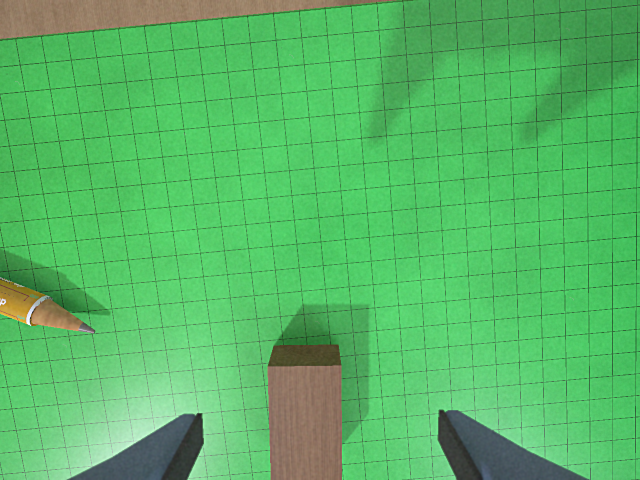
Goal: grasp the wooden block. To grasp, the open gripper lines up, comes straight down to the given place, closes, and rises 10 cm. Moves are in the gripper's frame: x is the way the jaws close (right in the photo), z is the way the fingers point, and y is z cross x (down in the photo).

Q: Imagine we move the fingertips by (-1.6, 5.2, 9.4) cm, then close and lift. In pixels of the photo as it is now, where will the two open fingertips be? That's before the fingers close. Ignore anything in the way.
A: (227, 413) and (356, 411)

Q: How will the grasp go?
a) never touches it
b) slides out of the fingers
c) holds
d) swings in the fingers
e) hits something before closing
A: c

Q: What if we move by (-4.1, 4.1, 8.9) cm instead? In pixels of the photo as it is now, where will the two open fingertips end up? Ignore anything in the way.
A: (180, 401) and (313, 399)

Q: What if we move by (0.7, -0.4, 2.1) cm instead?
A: (240, 382) and (440, 380)

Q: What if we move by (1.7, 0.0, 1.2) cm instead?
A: (263, 405) and (475, 402)

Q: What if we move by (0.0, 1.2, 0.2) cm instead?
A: (207, 458) and (434, 455)

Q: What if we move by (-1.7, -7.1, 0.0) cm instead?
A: (133, 201) and (386, 198)

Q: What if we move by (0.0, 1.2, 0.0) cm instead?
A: (205, 462) and (436, 459)

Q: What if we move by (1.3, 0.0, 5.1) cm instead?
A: (265, 358) and (430, 356)

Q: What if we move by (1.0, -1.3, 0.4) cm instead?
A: (236, 383) and (466, 380)
